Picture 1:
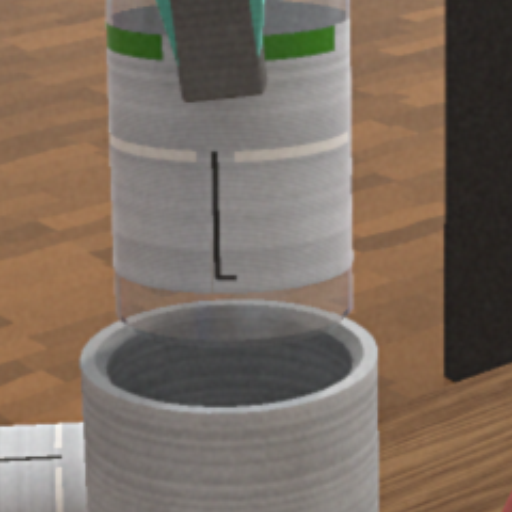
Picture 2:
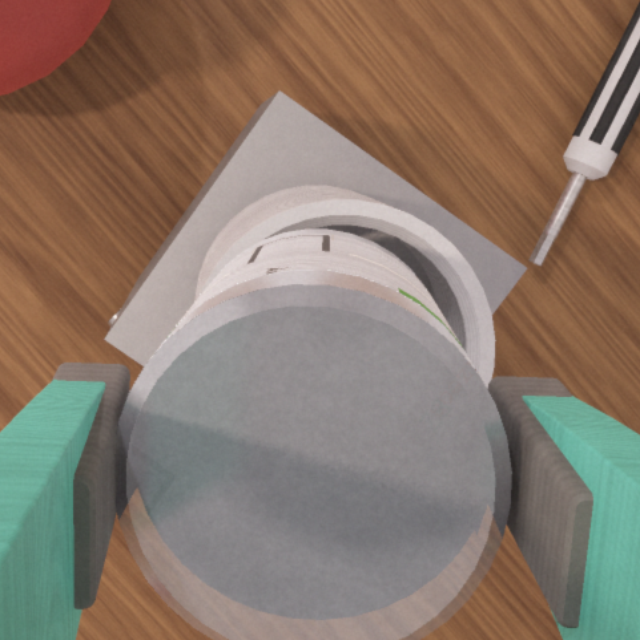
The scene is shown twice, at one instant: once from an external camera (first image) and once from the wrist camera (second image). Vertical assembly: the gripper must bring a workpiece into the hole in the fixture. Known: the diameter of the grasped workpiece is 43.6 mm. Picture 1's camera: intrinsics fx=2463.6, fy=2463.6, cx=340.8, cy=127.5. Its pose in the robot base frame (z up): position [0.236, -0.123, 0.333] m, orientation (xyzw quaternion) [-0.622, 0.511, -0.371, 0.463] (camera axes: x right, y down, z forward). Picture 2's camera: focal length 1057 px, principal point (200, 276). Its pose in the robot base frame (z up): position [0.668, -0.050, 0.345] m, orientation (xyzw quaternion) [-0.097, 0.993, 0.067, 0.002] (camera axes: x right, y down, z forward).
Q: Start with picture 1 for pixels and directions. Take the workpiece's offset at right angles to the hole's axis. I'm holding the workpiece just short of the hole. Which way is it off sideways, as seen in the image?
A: Right.

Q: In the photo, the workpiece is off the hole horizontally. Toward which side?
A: The right side

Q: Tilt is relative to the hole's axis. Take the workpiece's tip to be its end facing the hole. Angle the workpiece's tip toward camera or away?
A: away

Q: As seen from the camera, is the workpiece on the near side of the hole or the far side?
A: far

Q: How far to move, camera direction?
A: 5.0 mm toward the camera.

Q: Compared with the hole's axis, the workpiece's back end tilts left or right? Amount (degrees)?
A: Right, 0.2°
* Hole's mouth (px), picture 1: (229, 353)
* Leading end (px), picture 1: (234, 317)
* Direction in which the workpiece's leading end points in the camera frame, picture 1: [0.01, 0.98, 0.19]
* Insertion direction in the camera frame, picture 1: [0.01, 0.96, 0.30]
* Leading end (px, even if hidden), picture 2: (315, 353)
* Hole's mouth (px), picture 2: (341, 352)
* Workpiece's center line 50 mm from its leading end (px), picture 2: (310, 435)
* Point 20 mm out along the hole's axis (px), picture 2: (356, 378)
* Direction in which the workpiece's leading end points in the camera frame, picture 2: [0.12, -0.13, 0.98]
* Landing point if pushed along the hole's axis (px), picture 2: (313, 347)
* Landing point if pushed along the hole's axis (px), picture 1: (235, 342)

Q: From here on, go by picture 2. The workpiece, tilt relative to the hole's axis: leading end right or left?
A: Right

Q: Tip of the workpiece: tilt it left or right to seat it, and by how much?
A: Left by 6.0°
